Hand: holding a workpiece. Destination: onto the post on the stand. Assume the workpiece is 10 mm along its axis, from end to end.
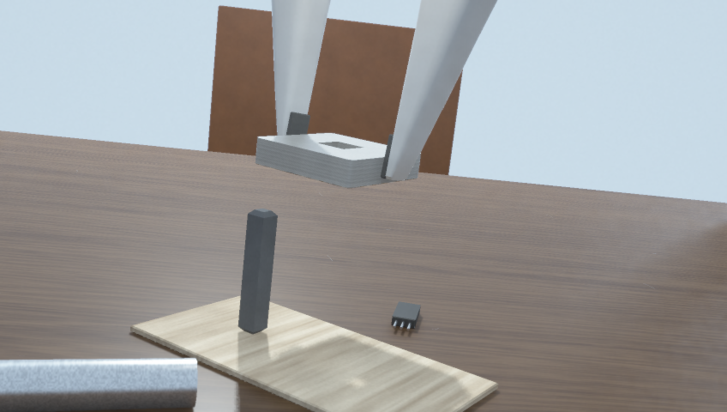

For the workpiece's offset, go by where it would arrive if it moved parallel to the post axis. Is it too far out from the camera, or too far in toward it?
Too far out from the camera, 36 mm.
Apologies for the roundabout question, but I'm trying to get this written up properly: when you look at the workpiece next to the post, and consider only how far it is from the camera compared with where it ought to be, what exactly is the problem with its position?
It's too far from the camera
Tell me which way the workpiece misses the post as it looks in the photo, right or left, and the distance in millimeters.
Right, 24 millimeters
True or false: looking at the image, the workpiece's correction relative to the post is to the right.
False
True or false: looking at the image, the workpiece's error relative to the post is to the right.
True
